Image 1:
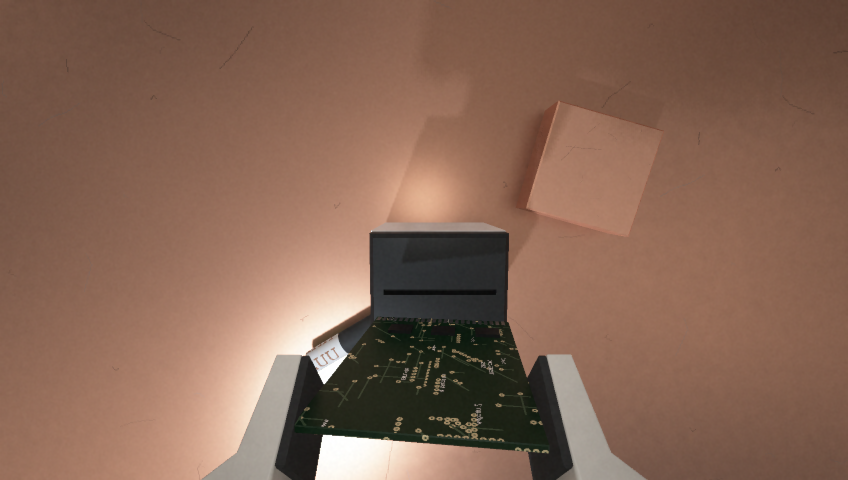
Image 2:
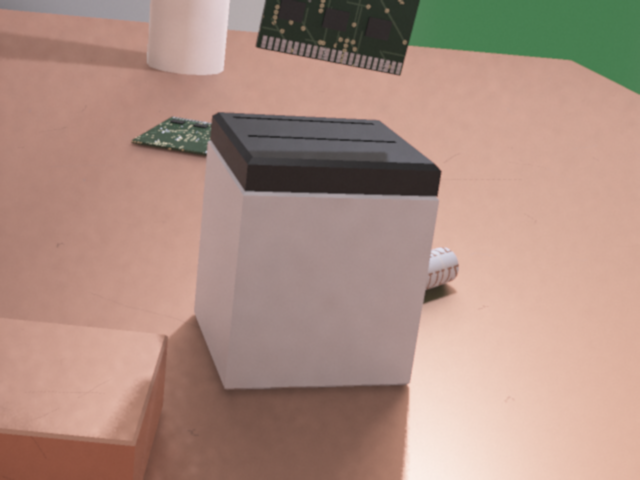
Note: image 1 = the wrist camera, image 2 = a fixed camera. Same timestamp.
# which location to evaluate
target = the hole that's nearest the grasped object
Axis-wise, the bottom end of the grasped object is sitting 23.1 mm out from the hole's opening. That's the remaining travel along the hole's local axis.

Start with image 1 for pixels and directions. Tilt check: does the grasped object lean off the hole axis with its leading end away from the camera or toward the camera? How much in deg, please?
Away, 1.2°
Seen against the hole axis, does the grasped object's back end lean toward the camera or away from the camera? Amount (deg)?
Toward, 1.2°
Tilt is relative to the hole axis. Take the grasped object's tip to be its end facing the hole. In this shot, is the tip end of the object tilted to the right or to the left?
It's tilted to the right.
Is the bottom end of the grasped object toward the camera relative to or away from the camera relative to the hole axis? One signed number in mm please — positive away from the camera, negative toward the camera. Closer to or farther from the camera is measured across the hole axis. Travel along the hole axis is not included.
4.6
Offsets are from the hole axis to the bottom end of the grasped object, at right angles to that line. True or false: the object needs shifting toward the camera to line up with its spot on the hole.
True
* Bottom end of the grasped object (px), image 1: [441, 321]
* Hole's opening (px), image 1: [439, 292]
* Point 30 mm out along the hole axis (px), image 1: [443, 314]
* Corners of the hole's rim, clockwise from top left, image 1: [383, 289], [496, 289], [496, 294], [383, 294]
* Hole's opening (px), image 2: [323, 139]
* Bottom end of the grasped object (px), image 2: [329, 61]
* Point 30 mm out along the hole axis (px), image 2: [335, 42]
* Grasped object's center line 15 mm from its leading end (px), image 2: [340, 13]
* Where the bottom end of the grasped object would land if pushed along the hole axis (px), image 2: [320, 135]
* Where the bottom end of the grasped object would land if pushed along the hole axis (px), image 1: [438, 303]
